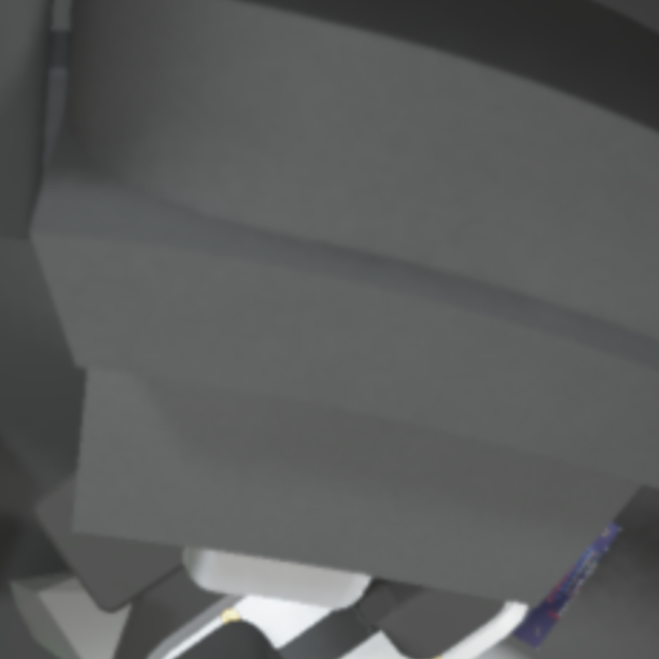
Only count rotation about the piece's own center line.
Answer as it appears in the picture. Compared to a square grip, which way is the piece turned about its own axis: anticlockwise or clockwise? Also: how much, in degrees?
Clockwise, 6°
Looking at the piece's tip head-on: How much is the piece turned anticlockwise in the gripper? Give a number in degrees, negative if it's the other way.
6
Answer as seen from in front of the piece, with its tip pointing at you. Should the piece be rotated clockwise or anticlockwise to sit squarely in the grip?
Clockwise
